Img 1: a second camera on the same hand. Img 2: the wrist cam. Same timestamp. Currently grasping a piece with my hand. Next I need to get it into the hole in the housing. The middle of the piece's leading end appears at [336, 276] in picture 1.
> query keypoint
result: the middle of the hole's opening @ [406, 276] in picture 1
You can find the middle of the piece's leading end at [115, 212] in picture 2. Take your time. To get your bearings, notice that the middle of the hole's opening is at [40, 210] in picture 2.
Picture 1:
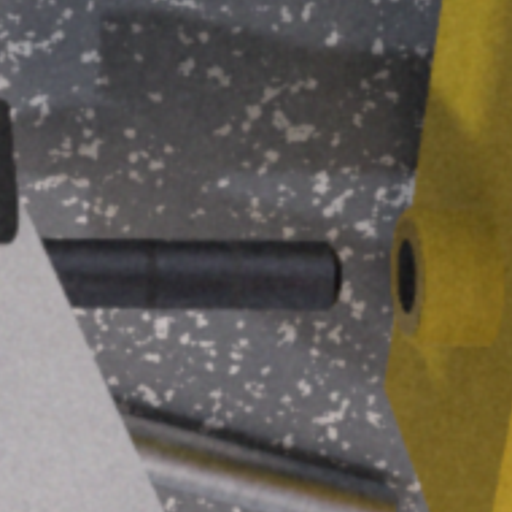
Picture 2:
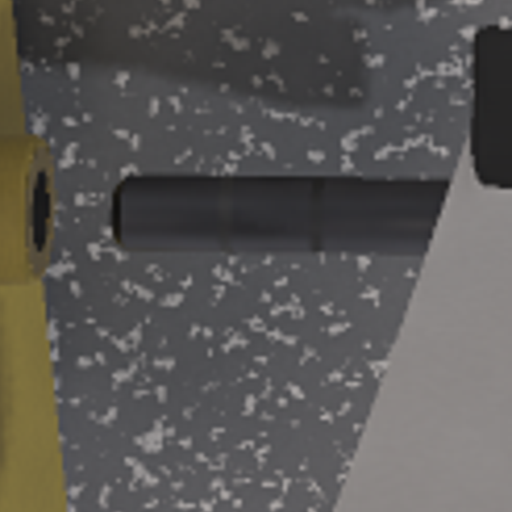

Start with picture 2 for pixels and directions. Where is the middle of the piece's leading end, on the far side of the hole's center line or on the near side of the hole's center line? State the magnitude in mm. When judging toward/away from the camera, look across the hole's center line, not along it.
0.1 mm to the near side
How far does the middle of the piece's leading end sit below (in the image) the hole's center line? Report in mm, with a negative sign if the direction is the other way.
0.1
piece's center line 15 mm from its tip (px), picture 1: [170, 274]
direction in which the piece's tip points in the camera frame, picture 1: [1.00, 0.01, -0.03]
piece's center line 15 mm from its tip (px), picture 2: [295, 215]
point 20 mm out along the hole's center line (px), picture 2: [279, 213]
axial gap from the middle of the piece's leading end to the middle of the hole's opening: 6.3 mm
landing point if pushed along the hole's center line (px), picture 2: [40, 211]
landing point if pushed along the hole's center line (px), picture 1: [407, 277]
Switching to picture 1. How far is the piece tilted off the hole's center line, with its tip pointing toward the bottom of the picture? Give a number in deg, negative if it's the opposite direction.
0
